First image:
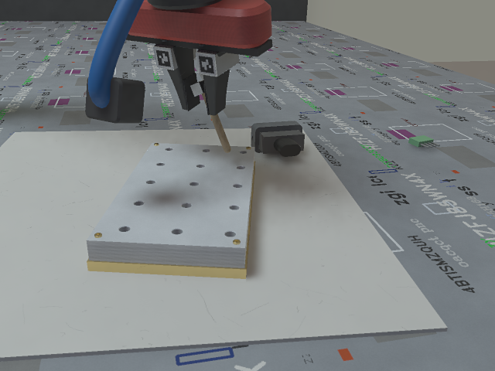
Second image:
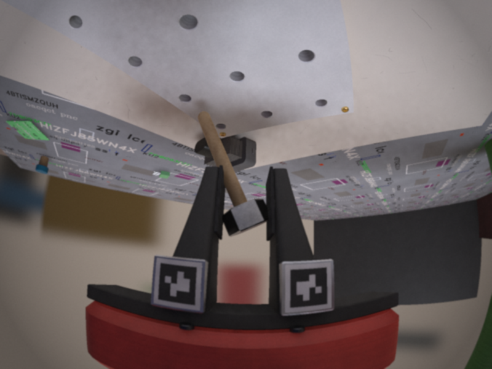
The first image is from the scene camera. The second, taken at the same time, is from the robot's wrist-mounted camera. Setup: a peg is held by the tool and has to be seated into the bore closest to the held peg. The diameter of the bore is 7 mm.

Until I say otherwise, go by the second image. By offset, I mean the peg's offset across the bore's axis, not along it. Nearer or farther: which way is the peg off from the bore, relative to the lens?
Nearer

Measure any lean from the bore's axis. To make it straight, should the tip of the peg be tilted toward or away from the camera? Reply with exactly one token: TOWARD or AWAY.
TOWARD

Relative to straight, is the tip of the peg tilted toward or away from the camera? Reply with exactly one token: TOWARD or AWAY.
AWAY

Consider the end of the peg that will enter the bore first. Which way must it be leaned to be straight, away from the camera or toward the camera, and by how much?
Toward the camera, 10°

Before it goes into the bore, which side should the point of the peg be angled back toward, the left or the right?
It should be angled back toward the right.

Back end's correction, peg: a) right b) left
b

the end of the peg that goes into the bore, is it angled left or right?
left

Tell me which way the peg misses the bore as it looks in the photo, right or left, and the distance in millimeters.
Right, 10.6 millimeters

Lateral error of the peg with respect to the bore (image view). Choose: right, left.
Right

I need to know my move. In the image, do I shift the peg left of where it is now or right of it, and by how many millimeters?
Left of it, 10.6 mm
